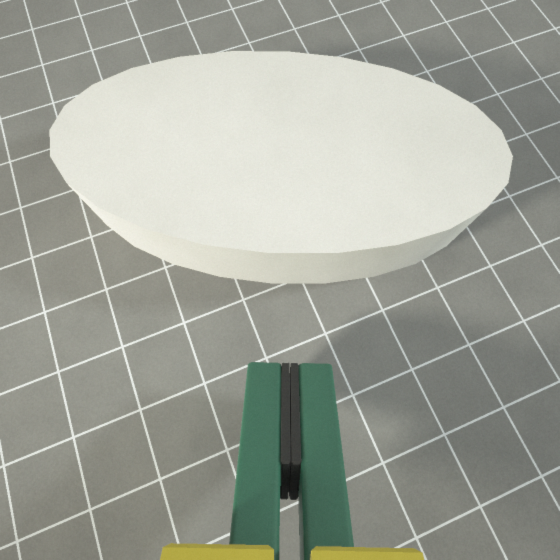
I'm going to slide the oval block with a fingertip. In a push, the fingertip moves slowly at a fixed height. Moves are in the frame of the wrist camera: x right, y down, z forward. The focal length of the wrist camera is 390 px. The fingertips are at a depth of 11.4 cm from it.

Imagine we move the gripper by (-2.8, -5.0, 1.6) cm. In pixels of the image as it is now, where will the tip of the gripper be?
(202, 219)

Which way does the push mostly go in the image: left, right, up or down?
up

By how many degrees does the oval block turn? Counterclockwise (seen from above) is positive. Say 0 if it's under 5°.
-18
